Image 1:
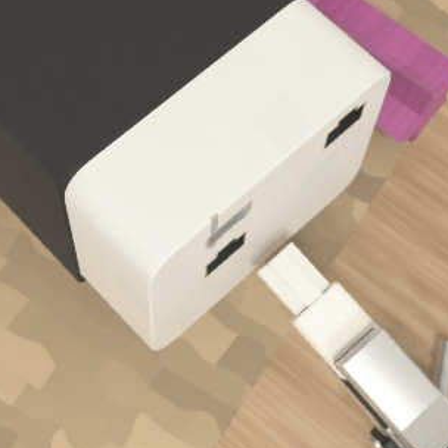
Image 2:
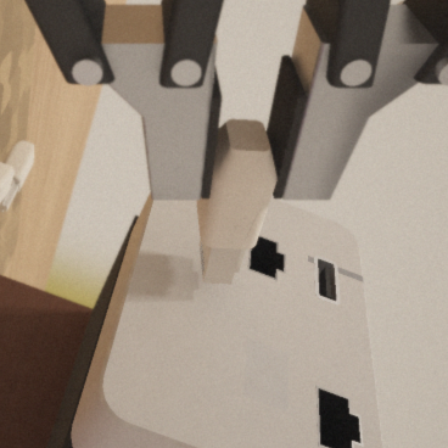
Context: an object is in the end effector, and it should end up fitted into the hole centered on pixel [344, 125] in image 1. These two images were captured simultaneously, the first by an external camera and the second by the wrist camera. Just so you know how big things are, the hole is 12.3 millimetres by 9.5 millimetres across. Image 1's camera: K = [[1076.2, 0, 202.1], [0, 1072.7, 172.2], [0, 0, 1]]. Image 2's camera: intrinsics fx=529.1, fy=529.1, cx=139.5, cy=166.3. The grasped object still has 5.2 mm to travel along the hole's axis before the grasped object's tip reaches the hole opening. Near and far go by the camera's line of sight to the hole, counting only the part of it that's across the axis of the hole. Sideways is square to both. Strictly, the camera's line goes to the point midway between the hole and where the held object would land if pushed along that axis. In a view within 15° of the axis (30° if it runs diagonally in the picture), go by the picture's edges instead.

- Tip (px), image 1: (273, 257)
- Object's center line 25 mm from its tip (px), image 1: (339, 330)
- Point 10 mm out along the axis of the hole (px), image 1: (375, 153)
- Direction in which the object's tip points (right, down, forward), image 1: [-0.67, -0.74, 0.09]
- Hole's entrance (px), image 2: (334, 421)
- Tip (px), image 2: (214, 264)
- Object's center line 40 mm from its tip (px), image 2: (247, 136)
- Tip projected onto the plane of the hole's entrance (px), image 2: (206, 275)
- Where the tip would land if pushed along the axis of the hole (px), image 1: (259, 244)
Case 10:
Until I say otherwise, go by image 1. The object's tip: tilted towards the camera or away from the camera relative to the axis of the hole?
Towards
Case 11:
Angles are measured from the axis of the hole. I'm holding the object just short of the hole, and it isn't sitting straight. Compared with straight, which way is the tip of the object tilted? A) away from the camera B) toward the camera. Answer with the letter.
B
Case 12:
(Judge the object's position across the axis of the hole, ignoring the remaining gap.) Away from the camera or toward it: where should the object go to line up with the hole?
Toward it
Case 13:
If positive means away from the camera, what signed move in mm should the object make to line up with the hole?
-20.9 mm
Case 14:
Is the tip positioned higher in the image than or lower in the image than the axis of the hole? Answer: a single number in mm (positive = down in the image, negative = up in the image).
35.9
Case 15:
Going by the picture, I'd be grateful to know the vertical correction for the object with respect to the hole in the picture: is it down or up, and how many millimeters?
Up, 35.9 mm
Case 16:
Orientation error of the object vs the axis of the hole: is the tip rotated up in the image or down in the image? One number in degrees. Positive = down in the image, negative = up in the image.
-4.5
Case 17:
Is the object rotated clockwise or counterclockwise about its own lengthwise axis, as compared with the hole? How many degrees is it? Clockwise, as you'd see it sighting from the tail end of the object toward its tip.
Counterclockwise, 12.5°
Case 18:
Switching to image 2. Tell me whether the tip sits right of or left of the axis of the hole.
Left
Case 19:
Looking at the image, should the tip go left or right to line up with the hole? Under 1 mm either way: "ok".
Right
